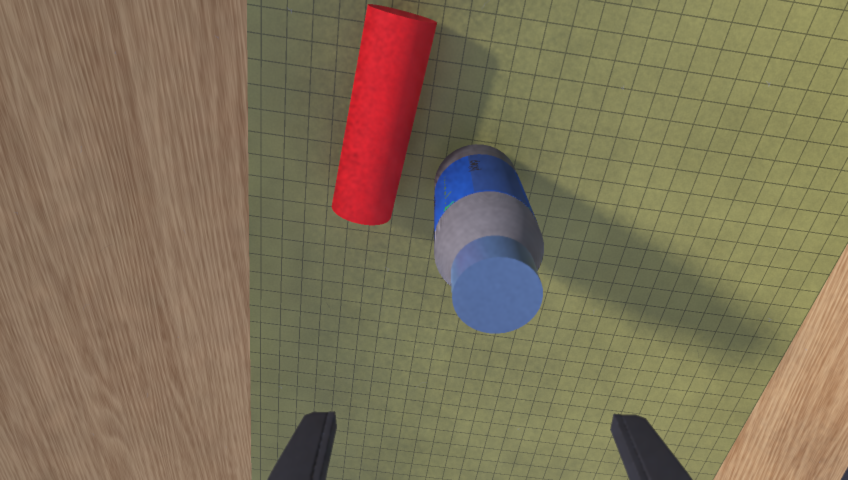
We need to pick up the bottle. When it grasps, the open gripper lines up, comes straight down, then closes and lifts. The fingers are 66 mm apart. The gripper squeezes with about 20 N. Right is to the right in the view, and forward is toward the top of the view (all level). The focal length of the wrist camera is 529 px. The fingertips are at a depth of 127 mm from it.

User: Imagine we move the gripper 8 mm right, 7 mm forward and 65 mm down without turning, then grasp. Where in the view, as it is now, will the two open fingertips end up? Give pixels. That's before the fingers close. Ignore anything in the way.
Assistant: (388, 260) and (580, 260)

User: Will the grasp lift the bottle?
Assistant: Yes.

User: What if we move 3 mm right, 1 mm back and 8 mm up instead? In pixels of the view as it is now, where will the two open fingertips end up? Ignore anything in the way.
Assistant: (343, 446) and (632, 449)

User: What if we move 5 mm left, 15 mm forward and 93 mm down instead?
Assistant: (360, 208) and (531, 208)

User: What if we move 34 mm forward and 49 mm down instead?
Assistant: (355, 207) and (580, 207)

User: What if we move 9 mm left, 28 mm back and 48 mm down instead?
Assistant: (340, 372) and (531, 373)
